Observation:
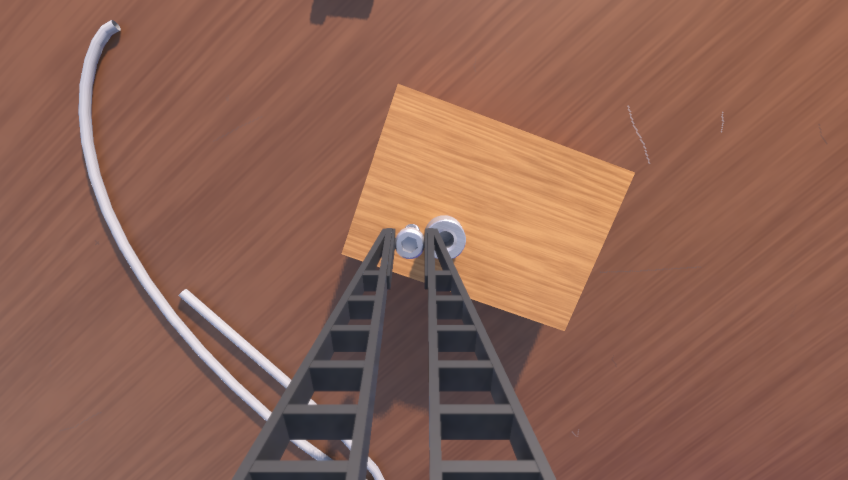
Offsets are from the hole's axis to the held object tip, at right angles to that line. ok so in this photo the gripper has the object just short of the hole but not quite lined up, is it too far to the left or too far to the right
too far to the left
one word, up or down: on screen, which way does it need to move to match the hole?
down
